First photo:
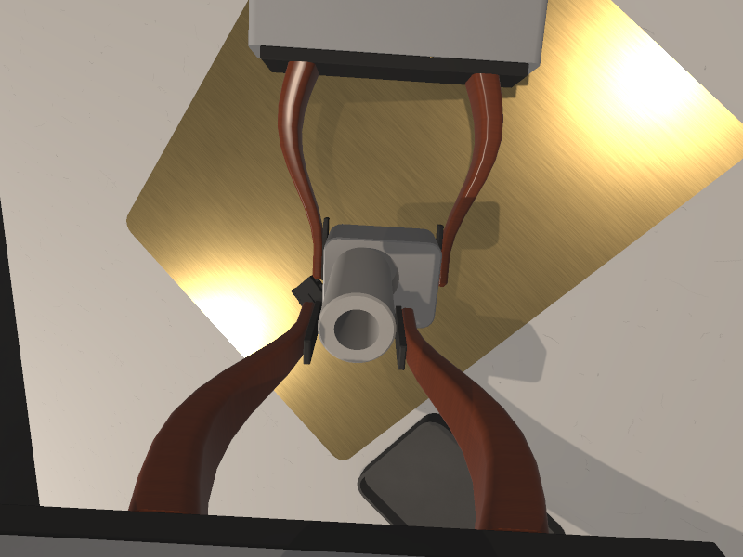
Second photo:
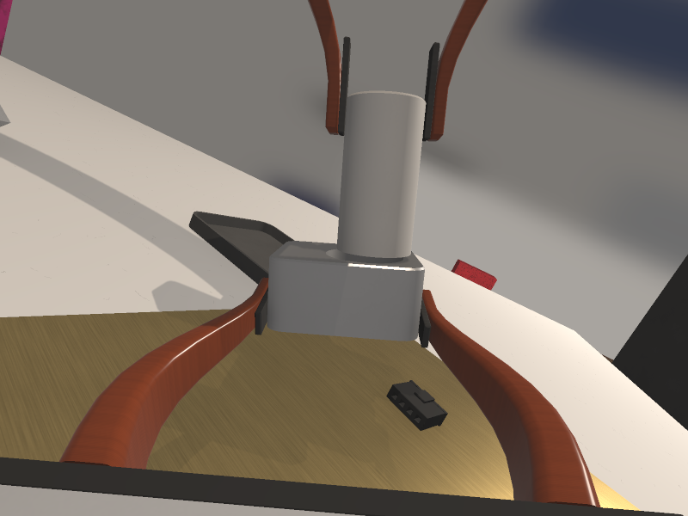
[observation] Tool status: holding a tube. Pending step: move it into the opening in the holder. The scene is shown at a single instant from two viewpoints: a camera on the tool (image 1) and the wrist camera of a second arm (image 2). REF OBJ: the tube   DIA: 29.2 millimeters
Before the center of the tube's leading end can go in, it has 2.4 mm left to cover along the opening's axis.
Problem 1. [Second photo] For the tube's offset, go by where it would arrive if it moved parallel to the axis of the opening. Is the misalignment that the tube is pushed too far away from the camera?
No
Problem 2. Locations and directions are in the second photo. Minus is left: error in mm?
3.5 mm
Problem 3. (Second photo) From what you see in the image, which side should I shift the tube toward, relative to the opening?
The left
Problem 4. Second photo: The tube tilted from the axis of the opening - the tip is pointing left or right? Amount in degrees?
0 degrees
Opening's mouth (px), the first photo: (367, 278)
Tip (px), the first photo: (361, 276)
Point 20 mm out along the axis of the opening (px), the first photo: (367, 293)
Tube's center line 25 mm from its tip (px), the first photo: (359, 296)
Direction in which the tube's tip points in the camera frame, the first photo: [0.01, -0.36, 0.93]
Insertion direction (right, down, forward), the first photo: [0.01, -0.36, 0.93]
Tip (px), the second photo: (373, 250)
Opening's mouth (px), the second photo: (364, 255)
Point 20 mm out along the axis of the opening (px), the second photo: (368, 205)
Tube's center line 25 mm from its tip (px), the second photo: (378, 186)
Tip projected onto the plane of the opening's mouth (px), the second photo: (373, 256)
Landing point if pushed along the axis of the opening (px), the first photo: (361, 274)
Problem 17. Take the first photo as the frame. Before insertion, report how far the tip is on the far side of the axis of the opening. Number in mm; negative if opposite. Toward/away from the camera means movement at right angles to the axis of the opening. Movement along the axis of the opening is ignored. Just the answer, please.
-1.8
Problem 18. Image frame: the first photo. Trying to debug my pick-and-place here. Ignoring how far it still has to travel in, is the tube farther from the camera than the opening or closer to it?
Closer
